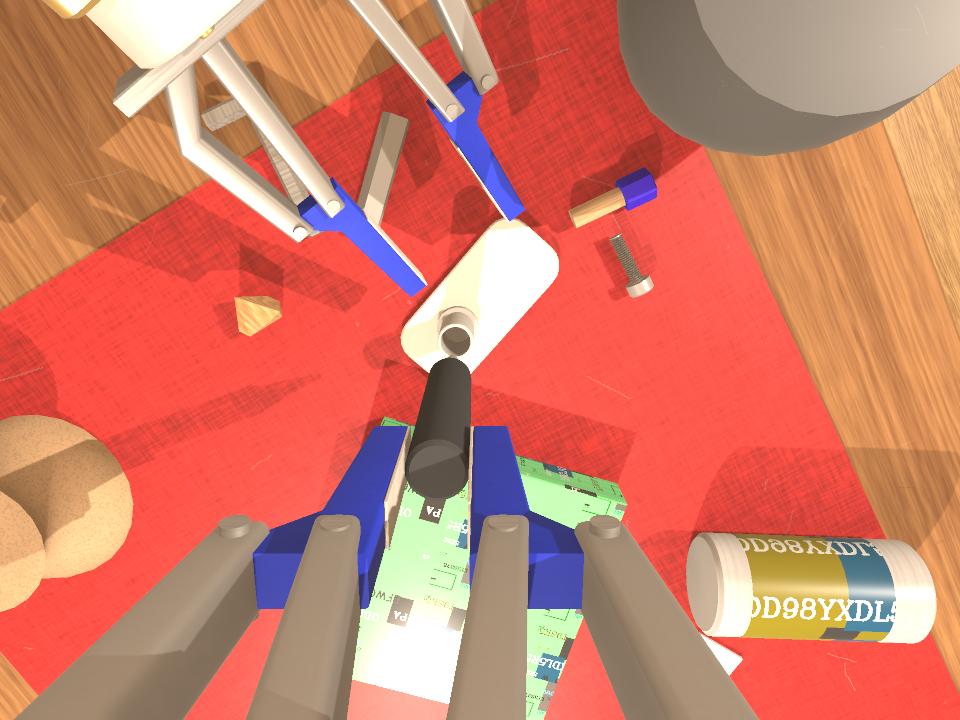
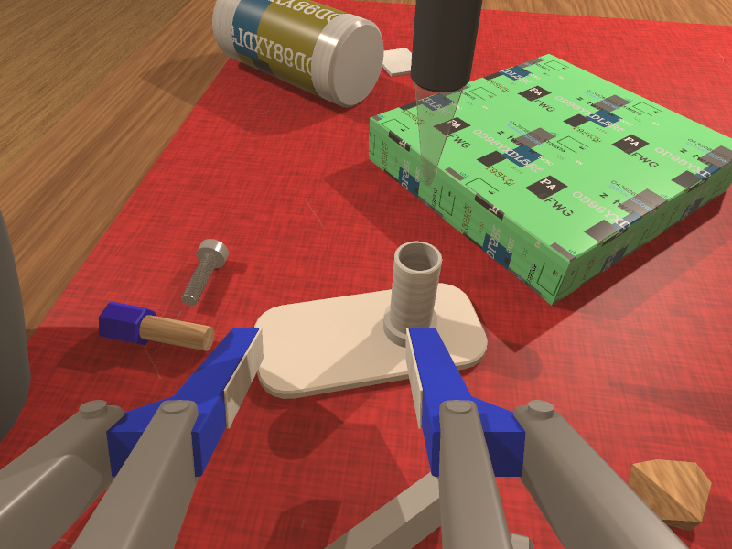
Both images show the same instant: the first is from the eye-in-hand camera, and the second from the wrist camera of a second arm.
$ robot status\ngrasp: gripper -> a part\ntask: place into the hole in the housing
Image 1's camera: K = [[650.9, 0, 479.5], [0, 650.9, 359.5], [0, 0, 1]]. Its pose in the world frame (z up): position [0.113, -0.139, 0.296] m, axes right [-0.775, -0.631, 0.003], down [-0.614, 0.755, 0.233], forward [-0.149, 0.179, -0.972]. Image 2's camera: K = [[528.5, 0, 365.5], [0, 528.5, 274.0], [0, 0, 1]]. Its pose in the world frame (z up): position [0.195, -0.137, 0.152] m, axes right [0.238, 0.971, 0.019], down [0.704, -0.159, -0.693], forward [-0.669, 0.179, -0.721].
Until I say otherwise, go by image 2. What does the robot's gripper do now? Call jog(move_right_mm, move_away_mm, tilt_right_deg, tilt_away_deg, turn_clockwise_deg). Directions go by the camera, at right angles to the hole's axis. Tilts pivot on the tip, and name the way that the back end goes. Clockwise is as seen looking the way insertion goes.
jog(0.1, 0.1, 0, 0, 0)
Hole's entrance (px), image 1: [455, 341]
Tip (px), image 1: [452, 357]
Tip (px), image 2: [427, 183]
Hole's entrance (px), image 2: [418, 256]
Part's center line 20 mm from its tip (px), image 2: [435, 115]
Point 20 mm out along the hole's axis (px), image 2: [424, 205]
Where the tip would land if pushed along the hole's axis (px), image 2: [418, 256]
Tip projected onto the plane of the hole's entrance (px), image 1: [455, 341]
